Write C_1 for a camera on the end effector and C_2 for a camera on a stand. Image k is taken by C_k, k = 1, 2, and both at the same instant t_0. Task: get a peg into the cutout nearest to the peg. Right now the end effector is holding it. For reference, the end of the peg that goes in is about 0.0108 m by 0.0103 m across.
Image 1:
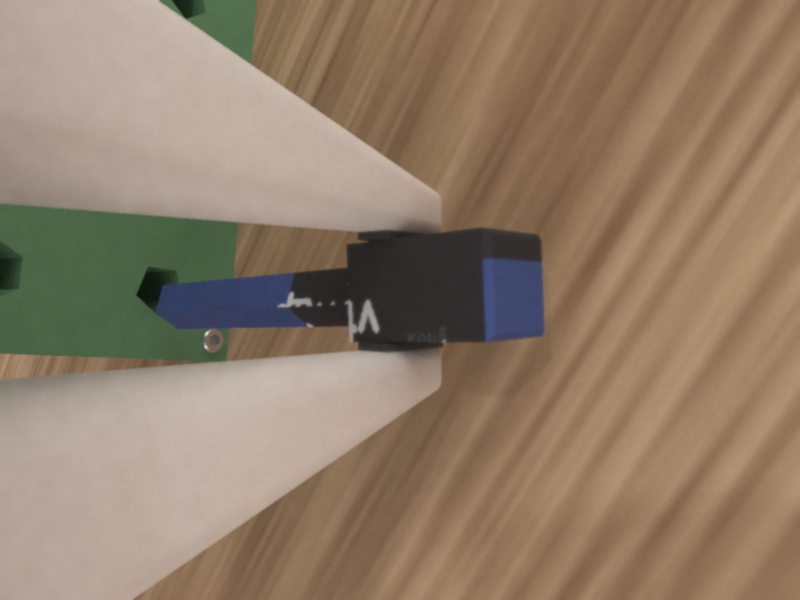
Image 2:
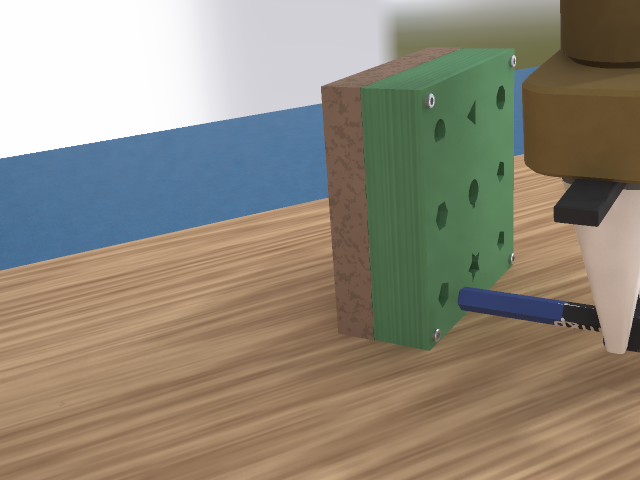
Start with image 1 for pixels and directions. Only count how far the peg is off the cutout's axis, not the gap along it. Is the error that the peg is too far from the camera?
No
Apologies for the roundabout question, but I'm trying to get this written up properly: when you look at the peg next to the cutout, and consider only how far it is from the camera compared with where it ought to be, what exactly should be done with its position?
Move it farther from the camera
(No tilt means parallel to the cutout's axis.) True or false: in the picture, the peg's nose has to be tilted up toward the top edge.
True
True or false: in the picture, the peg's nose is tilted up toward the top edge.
False
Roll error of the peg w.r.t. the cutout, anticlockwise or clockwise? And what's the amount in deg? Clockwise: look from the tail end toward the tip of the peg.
6° anticlockwise
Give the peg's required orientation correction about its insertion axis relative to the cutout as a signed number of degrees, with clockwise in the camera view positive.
6°
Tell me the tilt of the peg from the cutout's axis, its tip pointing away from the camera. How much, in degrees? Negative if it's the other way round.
-1
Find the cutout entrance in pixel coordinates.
(160, 289)
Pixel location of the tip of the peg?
(175, 304)
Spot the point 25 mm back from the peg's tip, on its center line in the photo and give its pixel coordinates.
(240, 301)
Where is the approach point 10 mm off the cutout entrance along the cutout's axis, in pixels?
(182, 288)
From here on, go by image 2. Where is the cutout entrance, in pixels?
(443, 294)
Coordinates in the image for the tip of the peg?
(461, 297)
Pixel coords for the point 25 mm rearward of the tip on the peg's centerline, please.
(515, 306)
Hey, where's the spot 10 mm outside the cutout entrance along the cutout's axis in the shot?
(464, 297)
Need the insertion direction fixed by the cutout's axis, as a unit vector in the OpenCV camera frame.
[-0.85, -0.12, 0.51]
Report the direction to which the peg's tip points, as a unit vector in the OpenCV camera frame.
[-0.87, -0.11, 0.48]
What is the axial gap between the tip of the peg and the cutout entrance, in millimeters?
10.1
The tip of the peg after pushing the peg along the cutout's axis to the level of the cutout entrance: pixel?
(440, 294)
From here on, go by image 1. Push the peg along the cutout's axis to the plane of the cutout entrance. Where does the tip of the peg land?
(153, 304)
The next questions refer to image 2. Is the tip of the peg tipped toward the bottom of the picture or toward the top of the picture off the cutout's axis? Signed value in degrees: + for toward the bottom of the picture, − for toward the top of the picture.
0
